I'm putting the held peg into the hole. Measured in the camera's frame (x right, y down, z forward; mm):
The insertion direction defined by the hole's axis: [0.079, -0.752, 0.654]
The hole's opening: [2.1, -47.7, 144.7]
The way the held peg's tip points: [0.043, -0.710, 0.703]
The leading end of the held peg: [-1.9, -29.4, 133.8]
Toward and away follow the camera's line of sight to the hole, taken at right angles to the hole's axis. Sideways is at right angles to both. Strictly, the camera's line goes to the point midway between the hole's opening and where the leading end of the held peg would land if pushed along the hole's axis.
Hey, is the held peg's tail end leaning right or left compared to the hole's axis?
Right
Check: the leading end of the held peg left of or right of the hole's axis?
Left
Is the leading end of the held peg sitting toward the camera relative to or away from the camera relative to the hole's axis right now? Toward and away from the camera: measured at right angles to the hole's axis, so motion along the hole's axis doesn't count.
Away
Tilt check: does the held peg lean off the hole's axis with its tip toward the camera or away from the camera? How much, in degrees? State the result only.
Away, 4°
